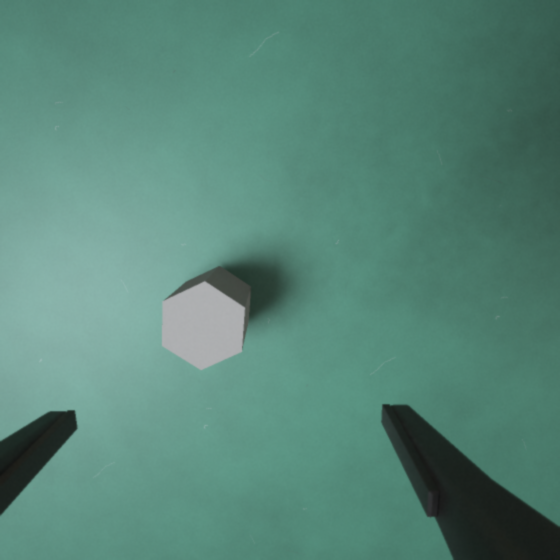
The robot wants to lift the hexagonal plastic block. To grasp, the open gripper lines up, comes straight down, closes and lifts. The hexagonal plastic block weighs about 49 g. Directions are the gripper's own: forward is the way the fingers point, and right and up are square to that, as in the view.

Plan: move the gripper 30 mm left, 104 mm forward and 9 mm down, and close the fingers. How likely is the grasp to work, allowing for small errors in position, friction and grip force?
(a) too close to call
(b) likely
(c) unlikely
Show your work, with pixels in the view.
Open fingertips: [127, 321] and [267, 319]
Their height above the table: 22 mm
Way in: clear.
The fingers overlap it by 22 mm from their tips.
Width at the pads: 38 mm
Once gripped, the pads press on it about 5° from head-on.
Weight: about 49 g
Center of mass: [211, 313], 4 mm horizontally from the middle of where it's gripped
The pads can hold that.
Answer: b

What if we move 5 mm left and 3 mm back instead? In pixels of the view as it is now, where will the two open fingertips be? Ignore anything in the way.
[49, 427] and [365, 421]

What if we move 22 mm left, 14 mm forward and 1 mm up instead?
[24, 387] and [289, 382]

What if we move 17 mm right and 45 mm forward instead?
[190, 346] and [392, 343]

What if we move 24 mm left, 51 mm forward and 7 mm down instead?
[89, 358] and [280, 355]
